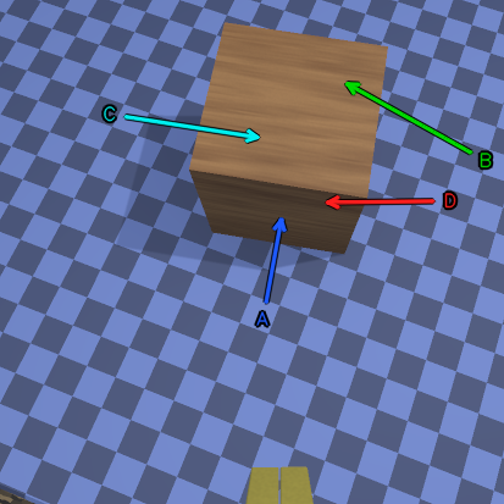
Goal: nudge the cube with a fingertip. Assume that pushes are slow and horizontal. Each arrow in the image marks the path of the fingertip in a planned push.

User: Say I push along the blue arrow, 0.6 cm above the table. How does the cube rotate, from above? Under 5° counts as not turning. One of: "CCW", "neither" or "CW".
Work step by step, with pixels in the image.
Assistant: The push goes from (266, 301) to (281, 219).
In the image, it goes mostly up.
The center of mass is at (290, 149). Projected to the push's height, it's at (289, 176).
The push's line passes through the center of mass.
Pushing up, through the center of mass, slides it with almost no turn.
Answer: neither
